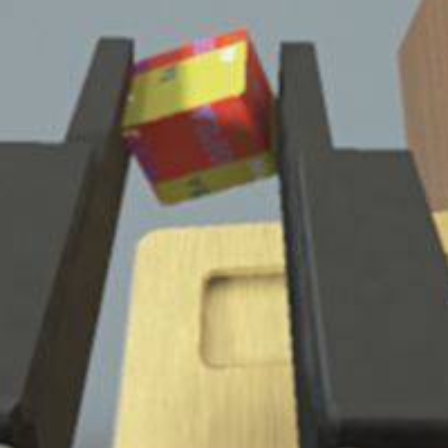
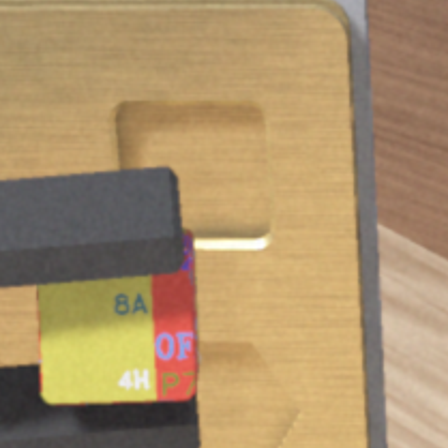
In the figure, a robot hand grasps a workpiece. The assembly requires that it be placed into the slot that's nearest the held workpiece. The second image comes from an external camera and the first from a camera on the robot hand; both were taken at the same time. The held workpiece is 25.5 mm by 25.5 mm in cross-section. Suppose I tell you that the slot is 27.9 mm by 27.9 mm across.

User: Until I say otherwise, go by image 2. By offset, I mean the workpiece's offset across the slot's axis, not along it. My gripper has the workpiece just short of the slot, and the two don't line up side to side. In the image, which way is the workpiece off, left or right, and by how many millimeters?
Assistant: Left, 4 mm
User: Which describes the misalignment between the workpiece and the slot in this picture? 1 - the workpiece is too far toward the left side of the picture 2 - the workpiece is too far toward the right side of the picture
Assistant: 1
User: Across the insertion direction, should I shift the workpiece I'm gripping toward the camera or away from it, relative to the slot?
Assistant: I should shift it away from the camera.
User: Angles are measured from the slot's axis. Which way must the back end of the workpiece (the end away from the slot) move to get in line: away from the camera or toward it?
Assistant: Away from the camera
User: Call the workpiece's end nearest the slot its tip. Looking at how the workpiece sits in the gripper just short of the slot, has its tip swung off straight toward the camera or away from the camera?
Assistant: Its tip has swung 18° away from the camera.
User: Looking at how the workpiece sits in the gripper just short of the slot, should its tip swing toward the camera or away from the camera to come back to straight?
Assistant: Its tip should swing 18° toward the camera.
